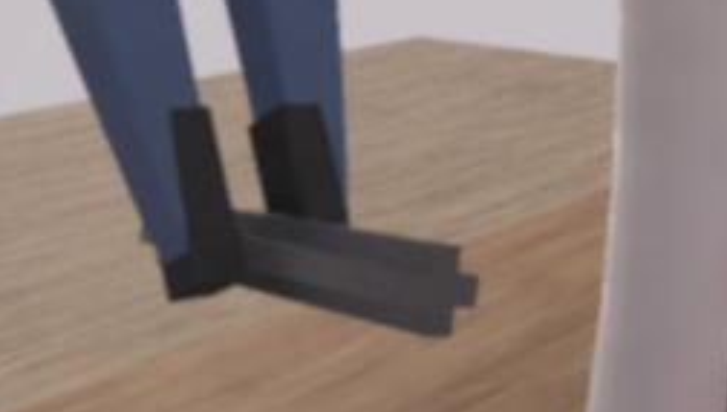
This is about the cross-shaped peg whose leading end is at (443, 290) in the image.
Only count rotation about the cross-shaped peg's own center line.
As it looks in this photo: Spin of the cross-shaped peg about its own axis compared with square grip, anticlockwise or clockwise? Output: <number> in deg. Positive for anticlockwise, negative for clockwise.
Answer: -9
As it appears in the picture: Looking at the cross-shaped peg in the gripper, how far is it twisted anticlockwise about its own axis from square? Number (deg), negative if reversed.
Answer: -9
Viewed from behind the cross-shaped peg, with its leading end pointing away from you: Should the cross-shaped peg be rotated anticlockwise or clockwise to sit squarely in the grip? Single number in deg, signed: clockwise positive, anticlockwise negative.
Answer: +9
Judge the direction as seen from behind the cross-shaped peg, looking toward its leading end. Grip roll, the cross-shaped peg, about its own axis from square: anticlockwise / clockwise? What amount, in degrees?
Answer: 9° anticlockwise
